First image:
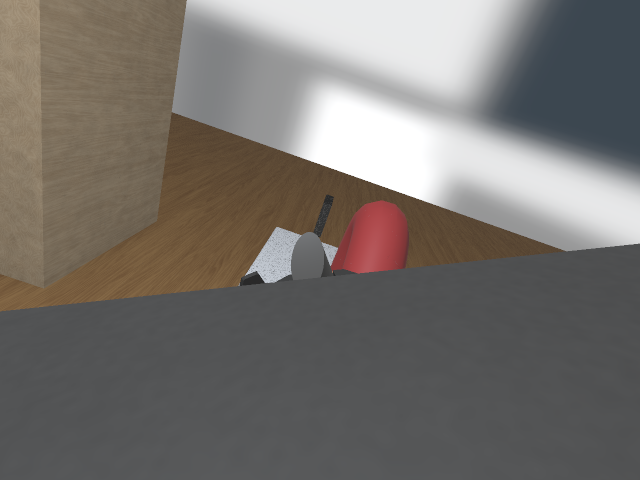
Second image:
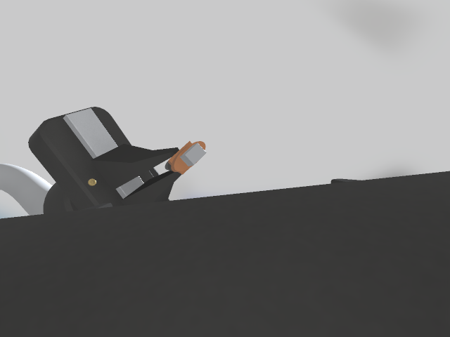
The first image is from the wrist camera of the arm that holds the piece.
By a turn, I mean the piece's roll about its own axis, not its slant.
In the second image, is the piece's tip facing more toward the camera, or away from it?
toward

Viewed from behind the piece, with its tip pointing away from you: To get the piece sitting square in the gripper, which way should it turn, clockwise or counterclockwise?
counterclockwise
